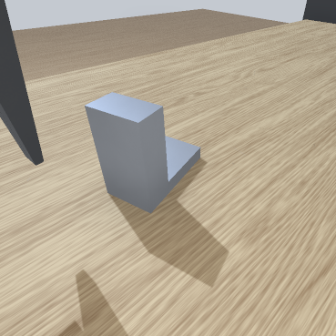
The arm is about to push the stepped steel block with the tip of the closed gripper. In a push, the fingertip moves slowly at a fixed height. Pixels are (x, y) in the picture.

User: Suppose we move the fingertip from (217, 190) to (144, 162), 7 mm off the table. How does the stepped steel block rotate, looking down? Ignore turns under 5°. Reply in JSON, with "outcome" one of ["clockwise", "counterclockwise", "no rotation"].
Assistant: {"outcome": "counterclockwise"}
